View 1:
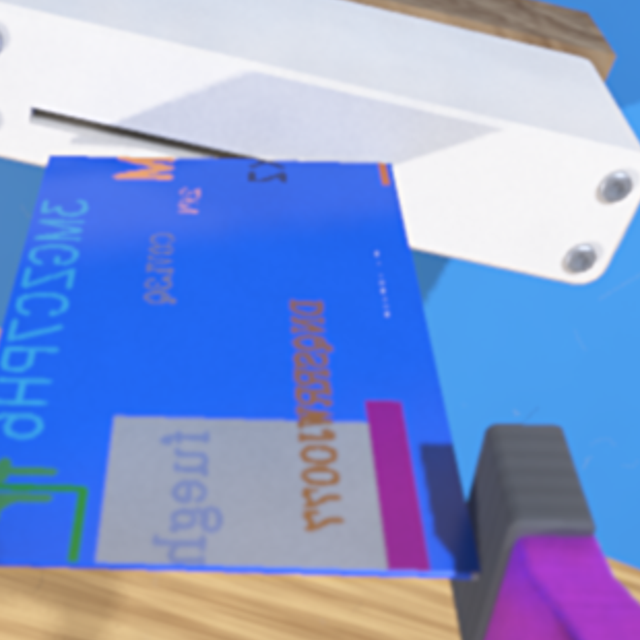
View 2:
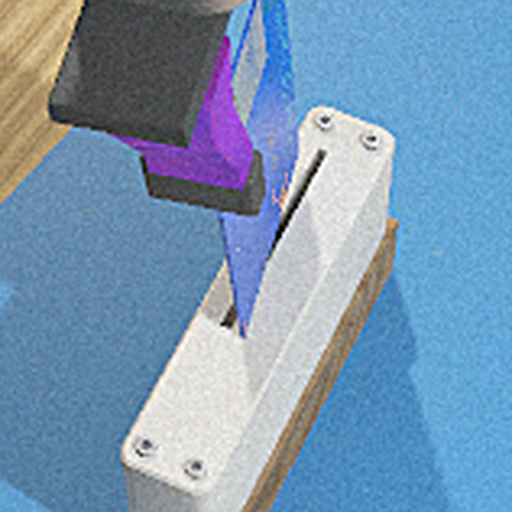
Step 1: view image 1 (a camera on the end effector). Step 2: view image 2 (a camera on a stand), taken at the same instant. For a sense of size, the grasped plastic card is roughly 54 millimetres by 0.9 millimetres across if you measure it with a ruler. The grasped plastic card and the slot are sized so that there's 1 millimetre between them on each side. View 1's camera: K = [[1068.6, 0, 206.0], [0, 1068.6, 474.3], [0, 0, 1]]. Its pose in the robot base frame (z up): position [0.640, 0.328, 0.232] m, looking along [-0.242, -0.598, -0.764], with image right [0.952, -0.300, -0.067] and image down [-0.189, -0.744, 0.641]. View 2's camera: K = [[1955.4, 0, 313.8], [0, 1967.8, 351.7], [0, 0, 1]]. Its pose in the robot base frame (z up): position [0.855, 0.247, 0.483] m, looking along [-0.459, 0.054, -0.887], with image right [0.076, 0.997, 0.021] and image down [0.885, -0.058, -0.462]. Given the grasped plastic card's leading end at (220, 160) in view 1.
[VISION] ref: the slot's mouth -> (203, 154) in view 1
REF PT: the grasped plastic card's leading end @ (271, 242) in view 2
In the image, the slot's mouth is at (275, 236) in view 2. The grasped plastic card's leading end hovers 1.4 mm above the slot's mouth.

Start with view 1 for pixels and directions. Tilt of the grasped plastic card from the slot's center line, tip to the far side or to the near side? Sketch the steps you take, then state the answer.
If it were straight, the grasped plastic card would be seen about 24° from end-on
It's seen about 27° from end-on
Its rear end leans 27 - 24 = 3° to the far side, so its tip points to the near side
So: Near side
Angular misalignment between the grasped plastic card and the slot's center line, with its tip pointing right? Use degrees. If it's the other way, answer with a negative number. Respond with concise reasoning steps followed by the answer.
Tip at (220, 160)
50 mm back along its center line: (215, 351)
If it were straight, that would be at (196, 331)
The difference has a component of 21.7 px right
At about 8.12 px/mm, that's 21.7 / 8.12 = 2.7 mm
Its rear end leans asin(2.7 / 50) = 3° that way, so its tip points left
So: -3
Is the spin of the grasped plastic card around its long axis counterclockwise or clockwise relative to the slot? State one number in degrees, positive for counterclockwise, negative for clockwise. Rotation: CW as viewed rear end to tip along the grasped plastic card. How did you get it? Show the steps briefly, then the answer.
Across its tip, its midline runs from (58, 156) to (382, 164)
Matched to the slot, that would run from (58, 128) to (376, 191)
So it's rolled about 11° counterclockwise
So: 11
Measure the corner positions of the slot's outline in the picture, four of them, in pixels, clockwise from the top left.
(30, 106), (376, 184), (370, 200), (28, 123)
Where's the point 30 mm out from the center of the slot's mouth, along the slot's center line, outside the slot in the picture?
(188, 244)
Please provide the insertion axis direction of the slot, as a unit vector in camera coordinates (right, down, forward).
[0.07, -0.64, 0.76]
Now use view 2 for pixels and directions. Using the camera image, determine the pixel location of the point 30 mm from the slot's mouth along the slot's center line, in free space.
(275, 169)
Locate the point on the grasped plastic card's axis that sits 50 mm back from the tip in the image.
(256, 132)
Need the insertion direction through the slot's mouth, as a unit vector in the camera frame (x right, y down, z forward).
[-0.02, 0.46, 0.89]
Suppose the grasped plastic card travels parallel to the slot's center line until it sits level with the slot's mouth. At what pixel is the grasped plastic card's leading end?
(271, 245)
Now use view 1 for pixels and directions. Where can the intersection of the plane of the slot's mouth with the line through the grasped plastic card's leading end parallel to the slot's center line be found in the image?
(220, 156)
